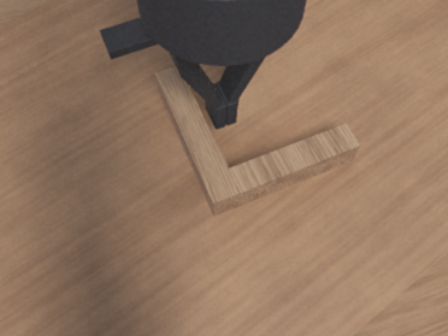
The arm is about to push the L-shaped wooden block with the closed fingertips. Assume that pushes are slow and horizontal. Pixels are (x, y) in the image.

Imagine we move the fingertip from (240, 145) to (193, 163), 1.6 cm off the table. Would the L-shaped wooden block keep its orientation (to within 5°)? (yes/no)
yes
